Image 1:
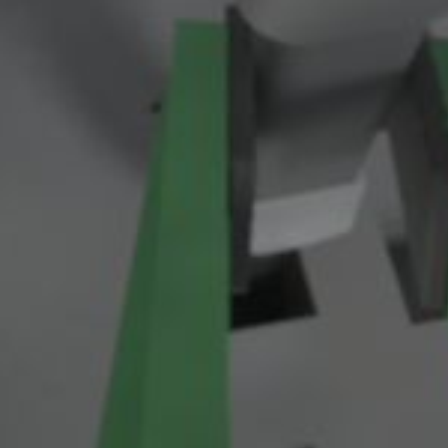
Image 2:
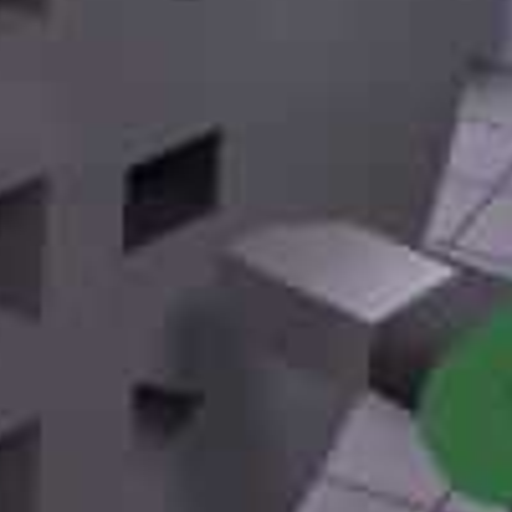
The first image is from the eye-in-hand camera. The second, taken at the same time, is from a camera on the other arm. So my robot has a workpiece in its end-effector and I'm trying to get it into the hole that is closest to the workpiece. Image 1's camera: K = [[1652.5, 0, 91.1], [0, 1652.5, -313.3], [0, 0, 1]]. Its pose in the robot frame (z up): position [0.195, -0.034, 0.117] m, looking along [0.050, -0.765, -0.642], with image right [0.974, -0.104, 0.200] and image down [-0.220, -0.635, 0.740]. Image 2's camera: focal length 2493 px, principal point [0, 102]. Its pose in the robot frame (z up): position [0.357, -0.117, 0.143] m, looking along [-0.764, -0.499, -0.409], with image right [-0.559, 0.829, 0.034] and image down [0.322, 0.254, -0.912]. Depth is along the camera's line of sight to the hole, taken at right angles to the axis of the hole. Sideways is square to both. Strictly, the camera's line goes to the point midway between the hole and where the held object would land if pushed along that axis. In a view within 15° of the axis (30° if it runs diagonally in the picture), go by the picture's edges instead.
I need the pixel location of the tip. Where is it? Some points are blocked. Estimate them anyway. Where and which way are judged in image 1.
[279, 235]

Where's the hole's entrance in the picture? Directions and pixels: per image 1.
[253, 289]

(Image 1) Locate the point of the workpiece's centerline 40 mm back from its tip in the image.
[340, 8]

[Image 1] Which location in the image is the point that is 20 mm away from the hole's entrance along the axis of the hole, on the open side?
[281, 202]

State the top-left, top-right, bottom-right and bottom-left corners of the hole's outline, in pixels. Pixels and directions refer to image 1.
[191, 265], [296, 246], [315, 313], [208, 333]

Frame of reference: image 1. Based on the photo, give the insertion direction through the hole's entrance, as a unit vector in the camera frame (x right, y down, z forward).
[-0.06, 0.66, 0.75]

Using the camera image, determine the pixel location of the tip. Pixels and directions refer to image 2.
[240, 255]

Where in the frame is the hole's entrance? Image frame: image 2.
[172, 191]

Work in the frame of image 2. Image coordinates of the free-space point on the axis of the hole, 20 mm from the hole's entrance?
[387, 282]

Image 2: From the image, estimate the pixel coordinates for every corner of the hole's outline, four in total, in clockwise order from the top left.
[128, 171], [220, 129], [214, 209], [123, 253]

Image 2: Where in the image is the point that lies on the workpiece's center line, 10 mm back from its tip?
[350, 306]

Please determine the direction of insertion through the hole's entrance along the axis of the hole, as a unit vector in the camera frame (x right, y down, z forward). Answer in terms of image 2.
[-0.73, -0.30, 0.62]

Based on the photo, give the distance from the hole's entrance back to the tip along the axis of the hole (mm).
8.3 mm

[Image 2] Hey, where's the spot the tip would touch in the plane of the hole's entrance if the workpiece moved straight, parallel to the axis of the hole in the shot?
[154, 217]

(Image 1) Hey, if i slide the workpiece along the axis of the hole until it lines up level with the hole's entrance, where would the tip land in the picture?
[268, 270]

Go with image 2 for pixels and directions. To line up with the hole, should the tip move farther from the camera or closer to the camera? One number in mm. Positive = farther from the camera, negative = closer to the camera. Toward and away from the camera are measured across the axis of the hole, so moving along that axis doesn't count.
0.8

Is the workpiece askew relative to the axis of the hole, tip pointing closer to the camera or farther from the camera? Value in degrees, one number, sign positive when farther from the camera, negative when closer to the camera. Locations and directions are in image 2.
-1.7

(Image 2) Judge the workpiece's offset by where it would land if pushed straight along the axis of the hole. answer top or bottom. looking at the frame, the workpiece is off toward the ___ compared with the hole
bottom

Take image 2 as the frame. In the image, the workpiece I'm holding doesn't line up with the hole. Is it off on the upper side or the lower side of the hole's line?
lower

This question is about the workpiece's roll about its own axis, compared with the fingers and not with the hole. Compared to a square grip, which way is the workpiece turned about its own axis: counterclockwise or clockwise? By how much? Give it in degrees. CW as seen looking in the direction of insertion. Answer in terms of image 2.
Counterclockwise, 17.8 degrees
